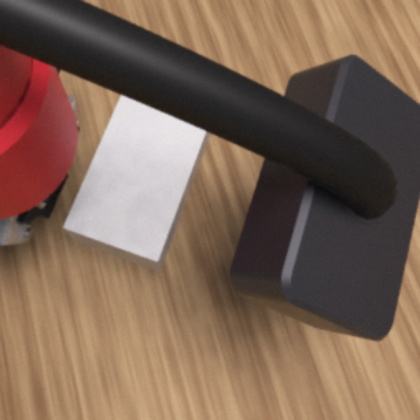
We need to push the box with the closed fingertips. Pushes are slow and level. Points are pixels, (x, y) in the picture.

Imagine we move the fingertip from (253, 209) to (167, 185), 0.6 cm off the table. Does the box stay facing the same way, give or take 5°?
Yes.
